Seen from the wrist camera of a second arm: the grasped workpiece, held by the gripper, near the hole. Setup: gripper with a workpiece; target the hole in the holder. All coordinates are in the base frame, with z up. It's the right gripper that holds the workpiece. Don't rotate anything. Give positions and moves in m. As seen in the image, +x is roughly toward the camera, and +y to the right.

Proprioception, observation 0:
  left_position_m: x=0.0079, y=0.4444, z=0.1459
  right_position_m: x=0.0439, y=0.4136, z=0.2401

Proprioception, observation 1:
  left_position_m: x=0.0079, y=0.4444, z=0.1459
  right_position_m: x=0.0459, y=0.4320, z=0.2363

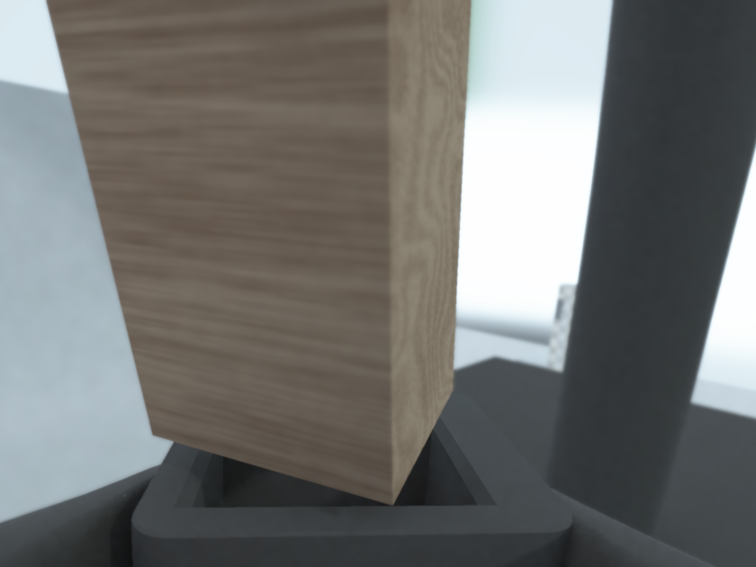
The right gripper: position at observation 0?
x=0.0439, y=0.4136, z=0.2401
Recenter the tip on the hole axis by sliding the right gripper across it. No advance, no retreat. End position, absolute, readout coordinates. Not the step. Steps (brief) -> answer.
Now at x=0.0459, y=0.4320, z=0.2363
Move by x=-0.0056, y=0.0044, z=0.0000
x: 0.0459 - 0.0056 = 0.0403
y: 0.4320 + 0.0044 = 0.4364
z: 0.2363 + 0.0000 = 0.2363
So: x=0.0403, y=0.4364, z=0.2363
